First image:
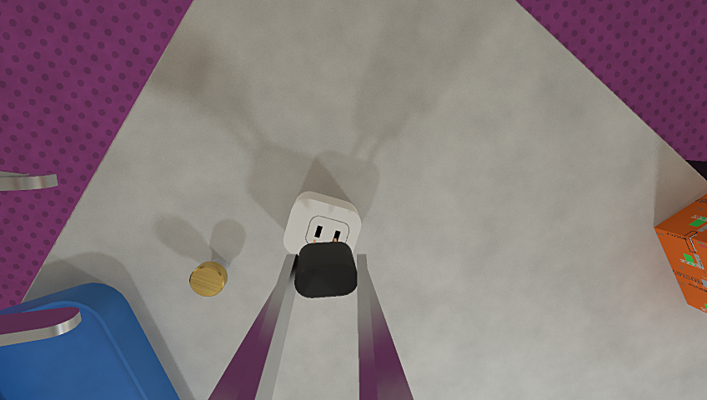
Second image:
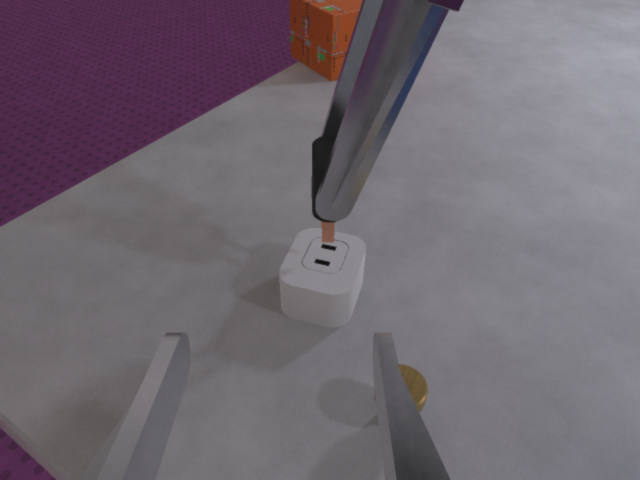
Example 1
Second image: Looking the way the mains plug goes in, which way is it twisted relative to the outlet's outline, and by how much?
Counterclockwise, 19°
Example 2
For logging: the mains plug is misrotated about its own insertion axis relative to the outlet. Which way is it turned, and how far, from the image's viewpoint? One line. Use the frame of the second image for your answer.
counterclockwise 19 degrees
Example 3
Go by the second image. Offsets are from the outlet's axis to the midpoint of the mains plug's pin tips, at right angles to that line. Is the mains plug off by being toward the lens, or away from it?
Toward the lens, 1.6 mm.
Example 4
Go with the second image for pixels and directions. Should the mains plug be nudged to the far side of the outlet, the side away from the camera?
Yes
